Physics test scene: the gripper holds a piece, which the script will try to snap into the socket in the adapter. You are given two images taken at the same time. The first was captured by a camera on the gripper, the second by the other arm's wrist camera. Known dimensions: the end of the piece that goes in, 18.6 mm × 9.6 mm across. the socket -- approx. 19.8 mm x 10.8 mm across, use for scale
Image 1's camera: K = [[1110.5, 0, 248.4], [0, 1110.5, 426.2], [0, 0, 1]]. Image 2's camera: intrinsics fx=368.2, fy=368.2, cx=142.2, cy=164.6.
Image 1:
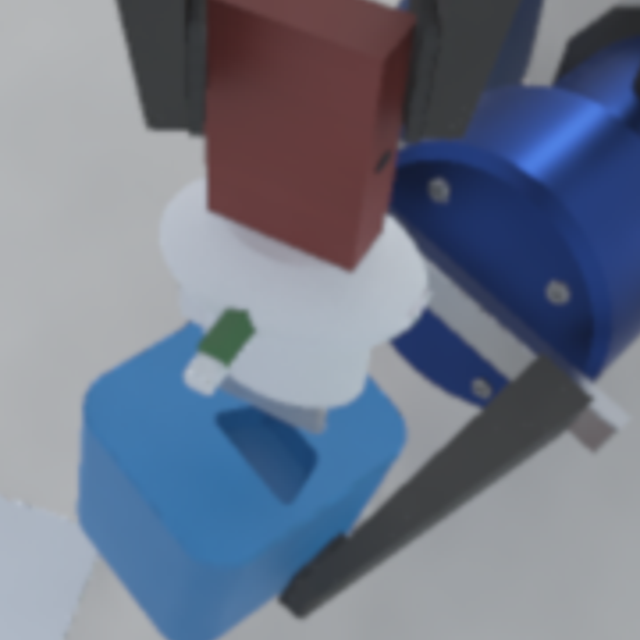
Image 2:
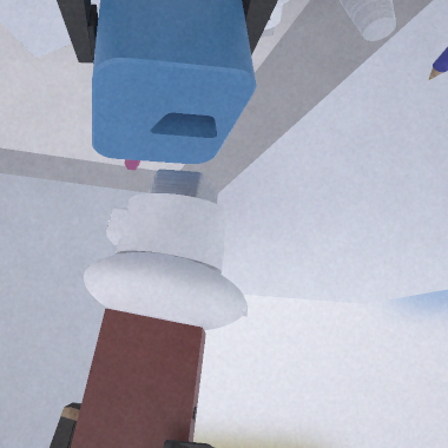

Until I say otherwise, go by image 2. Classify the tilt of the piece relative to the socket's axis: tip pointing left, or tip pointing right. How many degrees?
Right, 11°
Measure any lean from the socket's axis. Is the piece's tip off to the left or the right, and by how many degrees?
The right, 11°
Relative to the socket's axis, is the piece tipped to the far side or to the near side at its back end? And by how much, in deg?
Near side, 2°
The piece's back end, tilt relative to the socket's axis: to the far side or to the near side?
Near side
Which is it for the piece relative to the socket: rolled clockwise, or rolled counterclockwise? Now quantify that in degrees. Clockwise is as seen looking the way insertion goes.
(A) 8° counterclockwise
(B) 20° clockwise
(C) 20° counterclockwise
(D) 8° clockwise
C
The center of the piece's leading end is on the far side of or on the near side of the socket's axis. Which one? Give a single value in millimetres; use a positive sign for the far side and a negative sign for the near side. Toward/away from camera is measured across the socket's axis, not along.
0.1
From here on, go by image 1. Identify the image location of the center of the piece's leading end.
[280, 390]
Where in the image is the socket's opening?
[272, 445]
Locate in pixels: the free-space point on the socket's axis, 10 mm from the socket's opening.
[283, 418]
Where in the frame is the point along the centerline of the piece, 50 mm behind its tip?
[301, 126]
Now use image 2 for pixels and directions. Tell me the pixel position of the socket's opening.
[186, 125]
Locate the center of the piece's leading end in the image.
[182, 179]
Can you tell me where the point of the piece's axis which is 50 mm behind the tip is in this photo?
[141, 400]
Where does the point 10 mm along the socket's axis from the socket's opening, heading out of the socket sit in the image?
[188, 156]
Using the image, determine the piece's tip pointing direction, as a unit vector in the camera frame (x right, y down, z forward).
[0.21, -0.85, 0.48]
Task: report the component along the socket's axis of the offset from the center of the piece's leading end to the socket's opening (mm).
16.8 mm
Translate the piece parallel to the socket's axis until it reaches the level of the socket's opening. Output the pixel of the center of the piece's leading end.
[179, 126]
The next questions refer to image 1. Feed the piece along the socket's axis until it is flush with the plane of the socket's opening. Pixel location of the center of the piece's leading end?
[262, 438]
